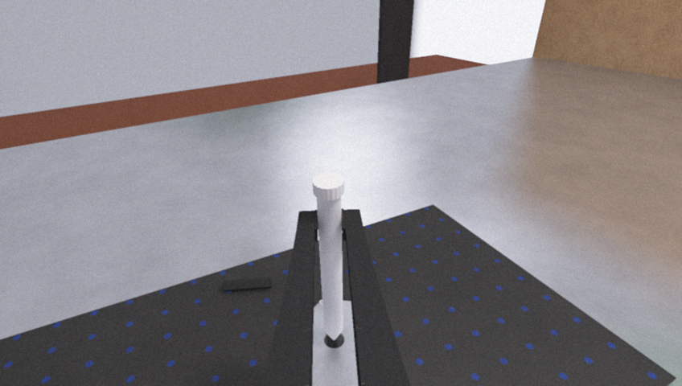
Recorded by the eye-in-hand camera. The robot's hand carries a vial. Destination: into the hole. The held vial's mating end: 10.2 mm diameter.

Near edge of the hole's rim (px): (334, 347)
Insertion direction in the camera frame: [0.02, 0.87, 0.50]
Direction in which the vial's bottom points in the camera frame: [0.02, 0.83, 0.56]
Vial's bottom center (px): (333, 337)
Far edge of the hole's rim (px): (334, 331)
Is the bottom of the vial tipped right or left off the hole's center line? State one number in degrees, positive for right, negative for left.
0
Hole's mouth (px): (334, 339)
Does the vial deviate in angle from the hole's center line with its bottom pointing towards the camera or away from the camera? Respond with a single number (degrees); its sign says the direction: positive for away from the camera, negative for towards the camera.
4
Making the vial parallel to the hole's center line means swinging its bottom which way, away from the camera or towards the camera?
Towards
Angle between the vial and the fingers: 86°
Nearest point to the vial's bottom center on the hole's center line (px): (334, 337)
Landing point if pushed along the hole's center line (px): (333, 339)
